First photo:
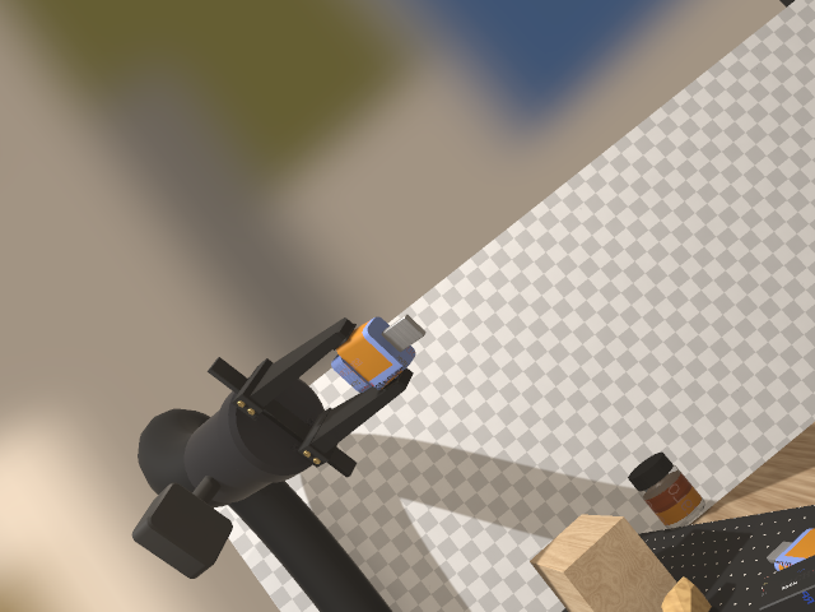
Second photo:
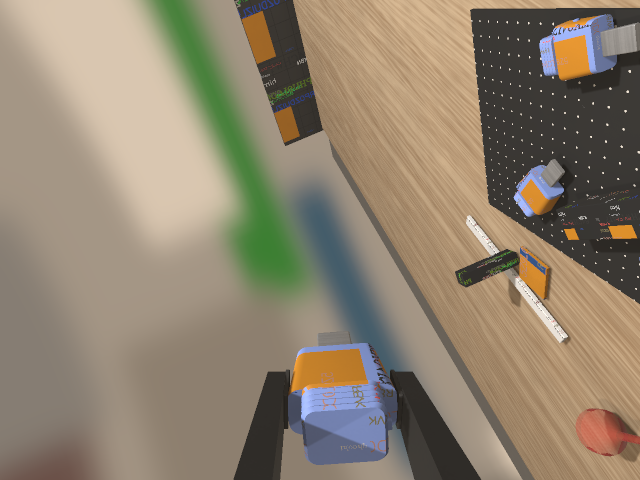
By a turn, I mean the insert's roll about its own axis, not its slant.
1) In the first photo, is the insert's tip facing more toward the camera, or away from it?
Toward
